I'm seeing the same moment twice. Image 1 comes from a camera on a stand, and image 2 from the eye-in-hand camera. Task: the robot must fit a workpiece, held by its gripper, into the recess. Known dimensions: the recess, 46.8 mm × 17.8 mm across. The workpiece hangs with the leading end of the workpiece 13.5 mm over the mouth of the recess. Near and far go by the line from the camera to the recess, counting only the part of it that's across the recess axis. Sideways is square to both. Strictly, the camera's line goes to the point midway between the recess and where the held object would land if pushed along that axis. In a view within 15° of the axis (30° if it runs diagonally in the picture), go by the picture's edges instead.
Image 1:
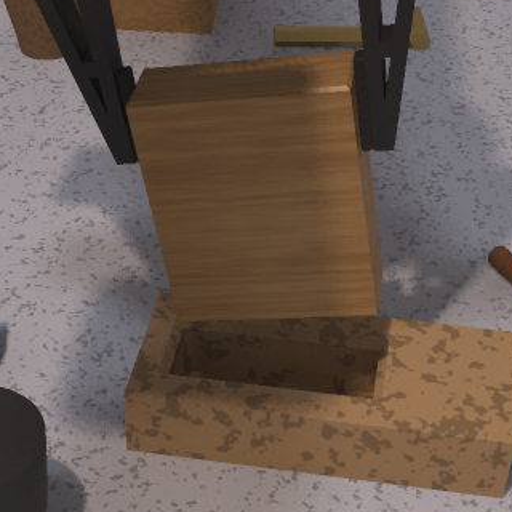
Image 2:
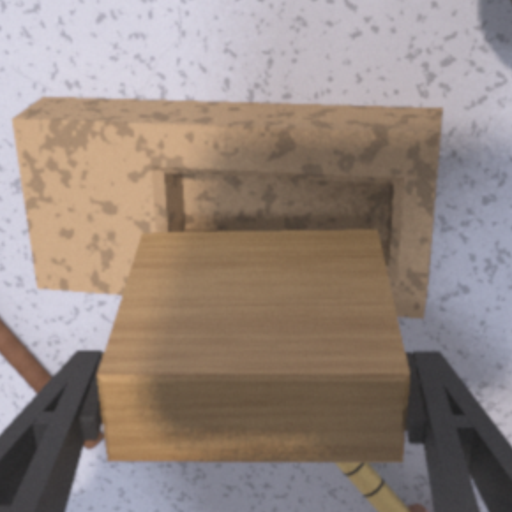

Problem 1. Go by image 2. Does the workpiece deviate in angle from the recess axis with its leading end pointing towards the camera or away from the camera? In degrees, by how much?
Away, 5°

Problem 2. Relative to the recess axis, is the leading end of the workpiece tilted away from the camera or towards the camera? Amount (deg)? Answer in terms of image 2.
Away, 5°

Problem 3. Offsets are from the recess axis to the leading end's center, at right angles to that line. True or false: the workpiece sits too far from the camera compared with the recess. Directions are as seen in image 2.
True

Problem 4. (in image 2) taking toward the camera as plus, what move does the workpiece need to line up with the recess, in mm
+3.4 mm

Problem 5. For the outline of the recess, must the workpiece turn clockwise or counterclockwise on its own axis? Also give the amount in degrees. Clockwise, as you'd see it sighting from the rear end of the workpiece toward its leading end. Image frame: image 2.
0°
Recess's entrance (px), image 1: [275, 355]
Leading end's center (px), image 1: [281, 299]
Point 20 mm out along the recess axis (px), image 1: [279, 285]
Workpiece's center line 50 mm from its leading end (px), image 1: [245, 96]
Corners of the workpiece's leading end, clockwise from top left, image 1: [195, 284], [379, 277], [374, 315], [183, 322]
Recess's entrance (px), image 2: [274, 223]
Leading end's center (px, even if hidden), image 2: [259, 267]
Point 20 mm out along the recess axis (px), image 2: [253, 264]
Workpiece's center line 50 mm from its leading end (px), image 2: [253, 406]
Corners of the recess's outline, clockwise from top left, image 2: [161, 176], [393, 187], [388, 271], [166, 256]
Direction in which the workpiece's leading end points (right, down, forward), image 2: [0.06, -0.51, 0.86]
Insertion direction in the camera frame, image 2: [0.25, -0.51, 0.82]
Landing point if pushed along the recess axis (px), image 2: [272, 239]
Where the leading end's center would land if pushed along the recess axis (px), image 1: [279, 346]
